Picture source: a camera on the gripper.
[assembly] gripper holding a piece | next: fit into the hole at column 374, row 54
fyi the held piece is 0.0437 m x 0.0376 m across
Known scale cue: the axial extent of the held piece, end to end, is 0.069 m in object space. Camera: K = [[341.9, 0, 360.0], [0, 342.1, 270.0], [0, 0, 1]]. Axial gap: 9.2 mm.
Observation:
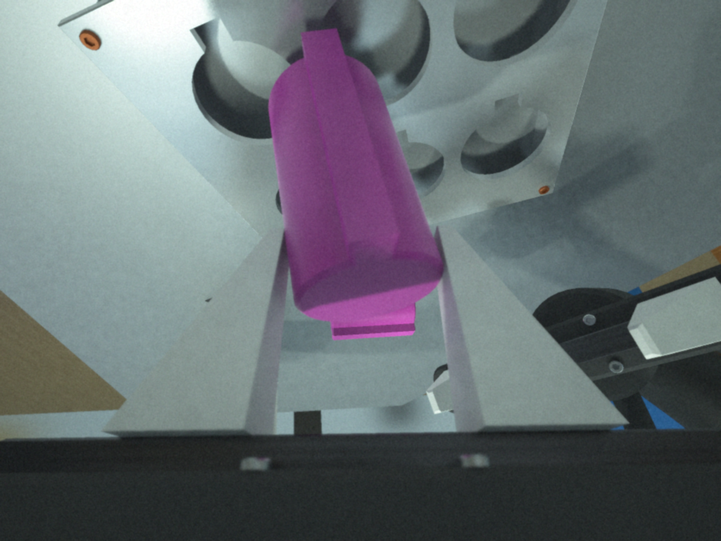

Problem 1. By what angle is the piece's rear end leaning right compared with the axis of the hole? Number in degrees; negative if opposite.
5.3
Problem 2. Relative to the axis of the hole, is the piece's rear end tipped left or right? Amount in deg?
Right, 5.3°
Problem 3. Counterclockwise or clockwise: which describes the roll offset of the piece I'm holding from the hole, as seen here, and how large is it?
Clockwise, 16.1°.
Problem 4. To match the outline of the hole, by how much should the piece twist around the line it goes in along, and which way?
Anticlockwise, 16.1°.
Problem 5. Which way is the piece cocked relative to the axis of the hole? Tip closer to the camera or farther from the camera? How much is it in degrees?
Closer, 5.0°
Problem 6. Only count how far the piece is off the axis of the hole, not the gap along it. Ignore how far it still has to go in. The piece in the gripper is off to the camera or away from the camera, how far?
Away from the camera, 9.1 mm.
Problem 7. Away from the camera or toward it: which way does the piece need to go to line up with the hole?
toward
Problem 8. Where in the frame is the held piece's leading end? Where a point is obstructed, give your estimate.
(325, 107)
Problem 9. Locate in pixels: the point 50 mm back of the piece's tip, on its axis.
(355, 230)
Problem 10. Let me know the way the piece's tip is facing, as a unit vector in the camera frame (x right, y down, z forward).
[-0.21, -0.88, 0.44]
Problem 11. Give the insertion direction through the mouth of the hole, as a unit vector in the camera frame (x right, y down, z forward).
[-0.10, -0.85, 0.51]
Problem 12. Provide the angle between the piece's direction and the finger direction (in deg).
13.8°
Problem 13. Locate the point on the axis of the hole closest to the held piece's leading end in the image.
(377, 70)
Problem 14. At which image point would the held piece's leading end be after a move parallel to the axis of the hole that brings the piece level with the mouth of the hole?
(324, 91)
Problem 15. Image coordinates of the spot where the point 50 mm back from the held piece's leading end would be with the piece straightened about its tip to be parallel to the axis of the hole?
(335, 224)
